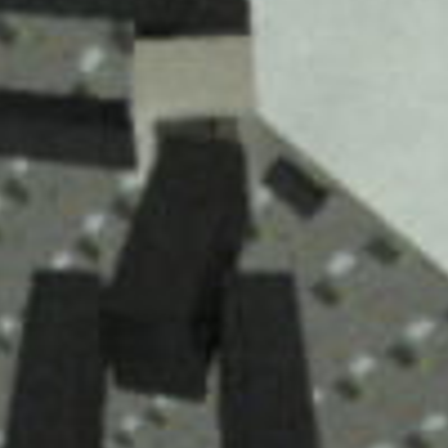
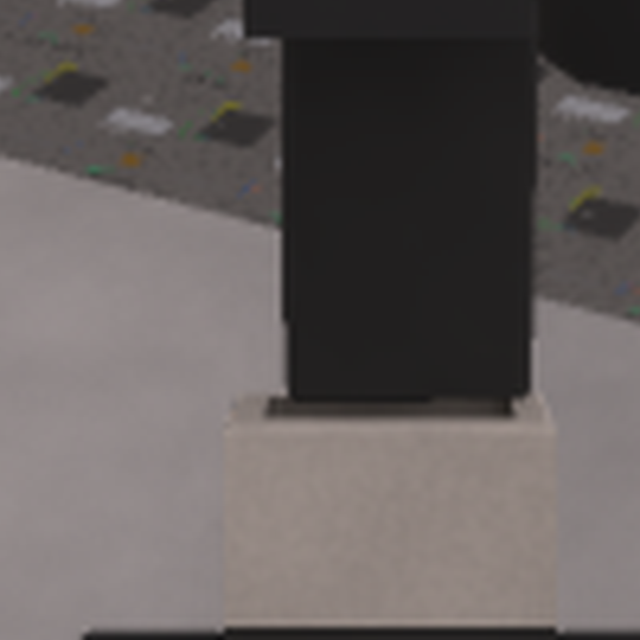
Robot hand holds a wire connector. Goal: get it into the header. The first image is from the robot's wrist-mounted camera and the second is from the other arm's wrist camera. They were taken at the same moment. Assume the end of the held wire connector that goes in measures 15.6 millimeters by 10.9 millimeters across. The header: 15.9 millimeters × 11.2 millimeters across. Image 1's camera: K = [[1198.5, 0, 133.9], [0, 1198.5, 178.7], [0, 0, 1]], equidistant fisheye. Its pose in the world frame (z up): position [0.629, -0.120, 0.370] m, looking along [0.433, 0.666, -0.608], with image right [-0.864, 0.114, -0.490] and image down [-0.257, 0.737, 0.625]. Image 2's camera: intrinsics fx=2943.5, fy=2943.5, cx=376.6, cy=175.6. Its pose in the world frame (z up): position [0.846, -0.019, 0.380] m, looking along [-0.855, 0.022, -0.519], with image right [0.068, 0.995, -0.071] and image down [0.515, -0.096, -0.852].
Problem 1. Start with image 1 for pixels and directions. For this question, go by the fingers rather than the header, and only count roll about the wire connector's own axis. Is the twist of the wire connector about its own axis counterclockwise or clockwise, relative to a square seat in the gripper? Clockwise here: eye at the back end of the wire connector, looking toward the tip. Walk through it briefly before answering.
Across its tip, its midline runs from (169, 172) to (249, 181)
Square in the fingers, that would run from (168, 168) to (249, 185)
So it's rolled about 8° counterclockwise
Answer: Counterclockwise
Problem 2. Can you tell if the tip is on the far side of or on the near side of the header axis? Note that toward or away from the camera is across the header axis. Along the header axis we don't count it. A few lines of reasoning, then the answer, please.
Image 1: tip at (208, 176), header at (198, 159)
Image 2: tip at (405, 371), header at (389, 407)
Let g be the gap along the axis, d the offset away from image 1's camera, and s the offset to the right in image 1
s ≈ 1.3 mm
In image 1 it looks 2.3 mm out along the axis: 0.73 g + 0.69 d = 2.3
In image 2 it looks 1.0 mm across the axis (right is positive): 1.0 d + 0.03 s = 1.0
Solving: g = 2.2 mm, d = 1.0 mm
Answer: Far side
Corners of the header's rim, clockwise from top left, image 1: (151, 119), (239, 115), (242, 197), (160, 201)
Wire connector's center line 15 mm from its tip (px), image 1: (180, 264)
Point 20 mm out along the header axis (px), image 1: (201, 280)
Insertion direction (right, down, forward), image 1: [0.02, -0.74, 0.67]
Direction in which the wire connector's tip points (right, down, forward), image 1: [0.27, -0.73, 0.63]
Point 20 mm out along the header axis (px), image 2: (389, 98)
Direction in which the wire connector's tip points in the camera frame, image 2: [0.00, 0.95, 0.31]
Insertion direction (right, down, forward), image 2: [0.00, 1.00, 0.06]
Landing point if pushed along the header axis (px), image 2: (405, 405)
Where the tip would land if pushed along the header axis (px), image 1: (208, 164)
